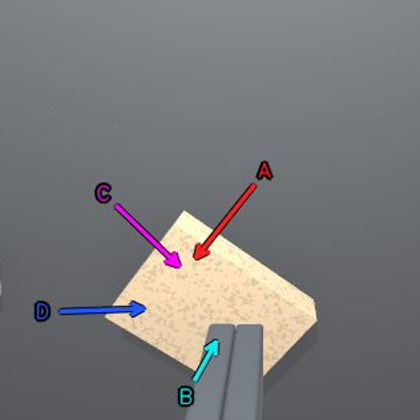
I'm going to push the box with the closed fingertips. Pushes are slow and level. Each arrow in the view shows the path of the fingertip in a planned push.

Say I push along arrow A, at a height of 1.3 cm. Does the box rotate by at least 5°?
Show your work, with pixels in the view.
The push goes from (253, 185) to (196, 257).
In the view, it goes mostly down.
The center of mass is at (213, 307).
The push's line passes left of the center of mass.
Pushing down, left of the center of mass, turns it counterclockwise.
Answer: Yes
